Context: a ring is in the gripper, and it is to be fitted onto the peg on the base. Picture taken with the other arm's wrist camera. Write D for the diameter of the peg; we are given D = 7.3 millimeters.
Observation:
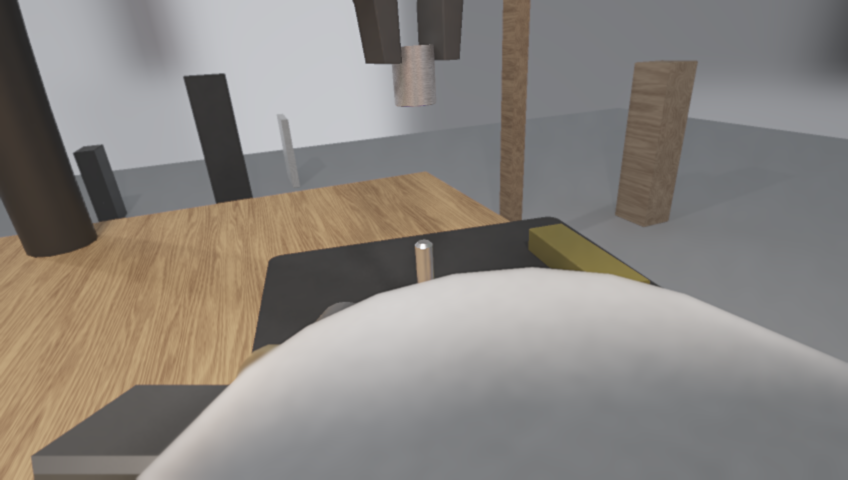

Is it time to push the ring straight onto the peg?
Yes. It's lined up and straight, so guide it straight on.
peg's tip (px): (423, 241)
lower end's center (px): (415, 104)
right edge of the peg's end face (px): (429, 241)
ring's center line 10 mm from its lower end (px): (413, 74)
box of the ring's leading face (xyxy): [394, 101, 436, 107]
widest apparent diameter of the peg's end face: 11 px
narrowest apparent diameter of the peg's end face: 5 px
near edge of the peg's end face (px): (423, 244)
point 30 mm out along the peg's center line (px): (419, 170)
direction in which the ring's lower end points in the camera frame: [0.05, 0.91, 0.41]
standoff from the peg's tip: 54.6 mm
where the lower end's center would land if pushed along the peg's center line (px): (423, 242)
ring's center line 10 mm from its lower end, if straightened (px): (413, 74)
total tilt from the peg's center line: 0 degrees
